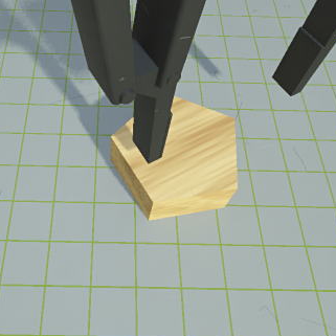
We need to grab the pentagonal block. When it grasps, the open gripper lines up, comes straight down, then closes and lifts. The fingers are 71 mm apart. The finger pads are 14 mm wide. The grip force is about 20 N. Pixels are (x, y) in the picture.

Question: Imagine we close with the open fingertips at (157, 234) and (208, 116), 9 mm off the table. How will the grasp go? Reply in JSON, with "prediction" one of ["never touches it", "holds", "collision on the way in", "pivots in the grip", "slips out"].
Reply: {"prediction": "holds"}
